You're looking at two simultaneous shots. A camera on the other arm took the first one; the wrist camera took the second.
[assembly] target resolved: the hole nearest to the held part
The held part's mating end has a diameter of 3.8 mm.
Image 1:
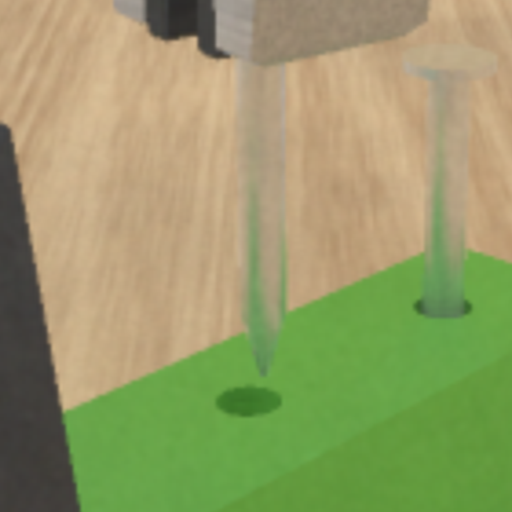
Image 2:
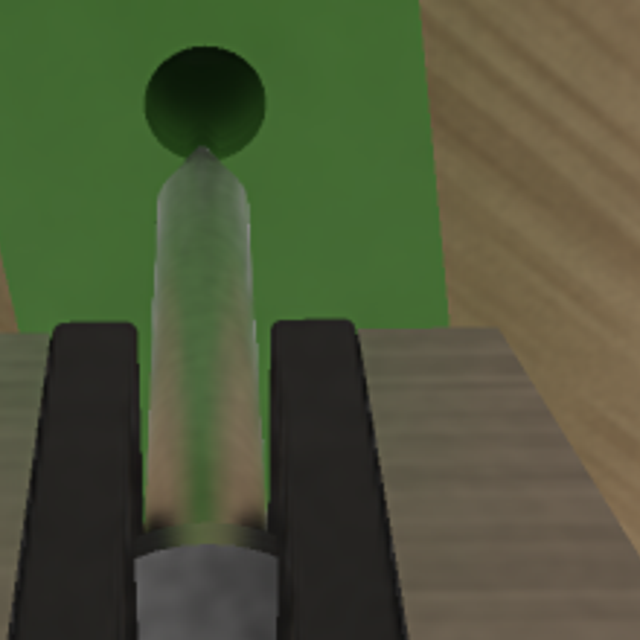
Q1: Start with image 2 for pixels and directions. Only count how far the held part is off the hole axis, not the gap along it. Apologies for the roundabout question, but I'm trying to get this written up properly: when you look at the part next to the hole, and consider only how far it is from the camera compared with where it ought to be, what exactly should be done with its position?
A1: Move it closer to the camera
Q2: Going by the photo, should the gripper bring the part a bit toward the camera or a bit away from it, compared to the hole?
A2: A bit toward the camera, 1.5 mm.
